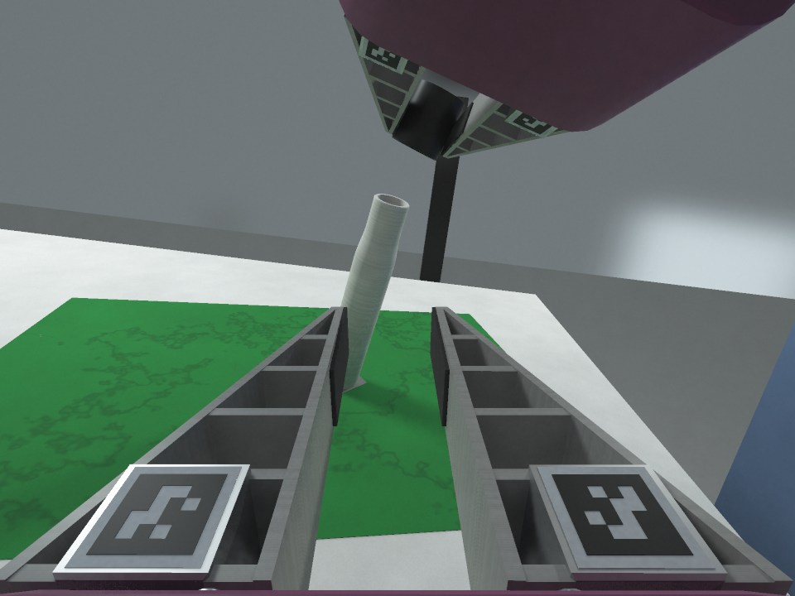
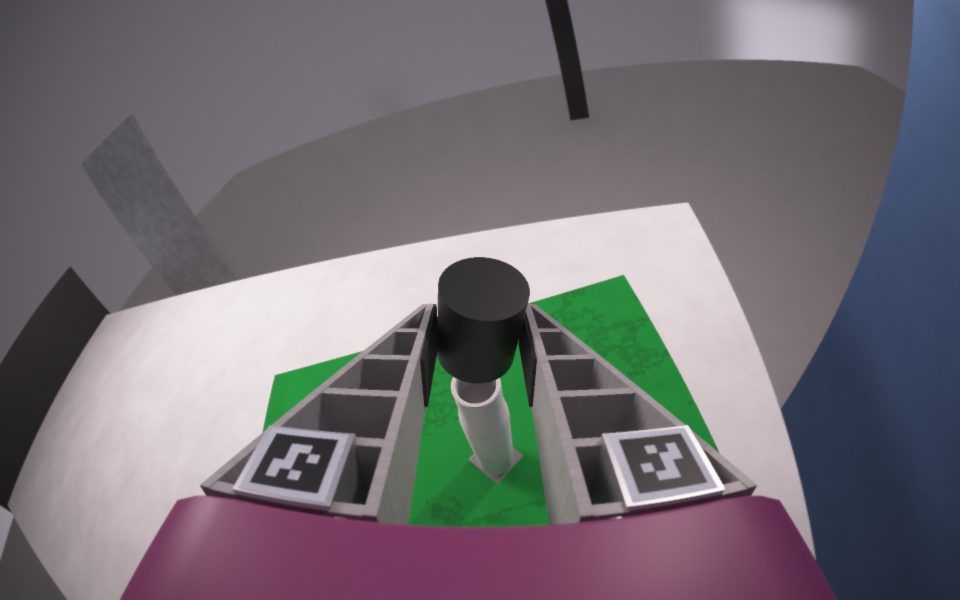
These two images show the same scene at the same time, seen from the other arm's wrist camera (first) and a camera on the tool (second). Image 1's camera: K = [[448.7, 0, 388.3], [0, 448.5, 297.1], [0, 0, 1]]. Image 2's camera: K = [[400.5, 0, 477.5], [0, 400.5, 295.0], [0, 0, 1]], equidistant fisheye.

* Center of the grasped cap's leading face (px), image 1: (413, 149)
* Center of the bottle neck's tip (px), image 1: (392, 200)
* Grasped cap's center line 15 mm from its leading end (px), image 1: (427, 121)
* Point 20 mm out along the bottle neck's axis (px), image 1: (402, 164)
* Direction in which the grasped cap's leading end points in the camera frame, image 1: [-0.45, 0.85, 0.28]
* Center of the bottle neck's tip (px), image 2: (475, 384)
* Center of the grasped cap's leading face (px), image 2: (475, 351)
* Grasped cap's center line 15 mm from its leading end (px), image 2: (479, 321)
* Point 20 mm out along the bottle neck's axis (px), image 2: (469, 361)
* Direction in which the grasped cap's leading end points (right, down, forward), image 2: [-0.09, 0.71, 0.70]
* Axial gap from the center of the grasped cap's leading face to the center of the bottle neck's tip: 29.1 mm
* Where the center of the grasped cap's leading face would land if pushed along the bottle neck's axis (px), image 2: (483, 386)
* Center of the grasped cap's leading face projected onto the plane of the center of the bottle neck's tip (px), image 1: (397, 202)

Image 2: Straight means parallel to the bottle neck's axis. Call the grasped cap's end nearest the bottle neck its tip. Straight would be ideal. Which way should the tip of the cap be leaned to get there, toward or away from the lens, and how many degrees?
Away from the lens, 6°

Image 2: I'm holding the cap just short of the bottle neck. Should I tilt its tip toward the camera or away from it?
Away from the camera.

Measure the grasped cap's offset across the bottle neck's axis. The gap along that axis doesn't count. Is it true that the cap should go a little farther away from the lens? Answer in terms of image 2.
Yes

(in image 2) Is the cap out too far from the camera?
No

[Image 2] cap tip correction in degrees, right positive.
13

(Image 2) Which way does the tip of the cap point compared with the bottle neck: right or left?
Left

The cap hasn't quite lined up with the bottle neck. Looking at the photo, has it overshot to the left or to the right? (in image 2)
It has overshot to the right.

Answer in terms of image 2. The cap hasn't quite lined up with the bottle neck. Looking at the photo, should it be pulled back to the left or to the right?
It should be pulled back to the left.

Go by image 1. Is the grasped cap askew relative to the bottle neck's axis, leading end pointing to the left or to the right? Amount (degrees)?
10 deg left

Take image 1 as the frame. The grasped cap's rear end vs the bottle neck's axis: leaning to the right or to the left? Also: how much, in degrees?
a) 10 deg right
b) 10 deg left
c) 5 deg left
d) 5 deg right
a
